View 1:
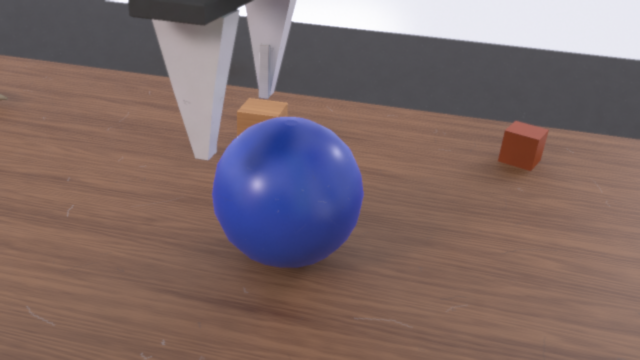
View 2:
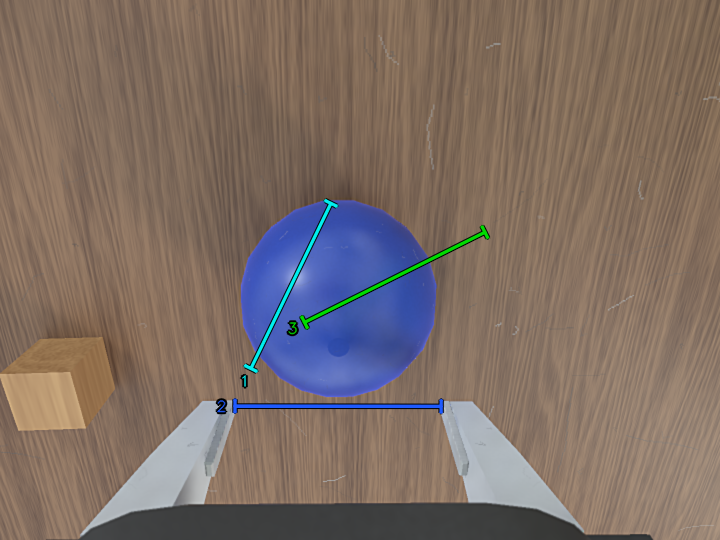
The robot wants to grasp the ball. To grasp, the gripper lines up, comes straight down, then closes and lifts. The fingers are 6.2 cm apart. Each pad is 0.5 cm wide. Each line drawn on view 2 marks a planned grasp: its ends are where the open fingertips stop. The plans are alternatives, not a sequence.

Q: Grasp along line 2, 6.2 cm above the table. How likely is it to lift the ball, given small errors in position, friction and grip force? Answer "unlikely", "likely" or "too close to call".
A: unlikely

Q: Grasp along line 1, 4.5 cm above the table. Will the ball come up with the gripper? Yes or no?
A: No
